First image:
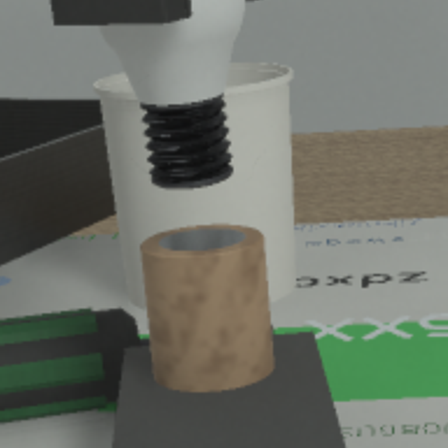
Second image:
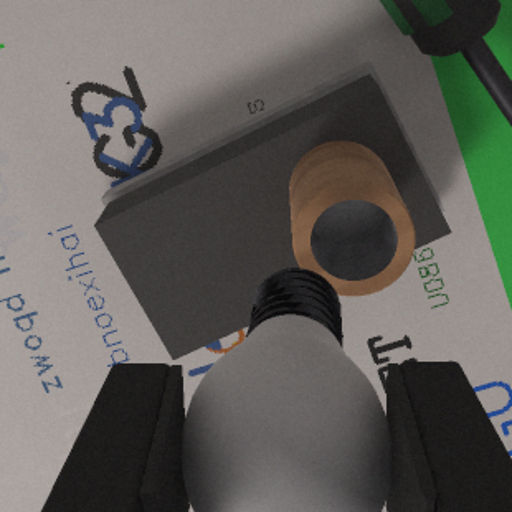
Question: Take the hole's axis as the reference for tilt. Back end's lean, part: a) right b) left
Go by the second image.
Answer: b
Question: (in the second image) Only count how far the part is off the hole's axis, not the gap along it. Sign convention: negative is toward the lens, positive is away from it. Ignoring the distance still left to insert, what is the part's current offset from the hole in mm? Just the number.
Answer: 3.6
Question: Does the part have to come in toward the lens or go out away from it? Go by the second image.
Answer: in
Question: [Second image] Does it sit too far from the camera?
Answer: Yes.
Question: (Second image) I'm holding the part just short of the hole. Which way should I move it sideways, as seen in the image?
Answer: Right.
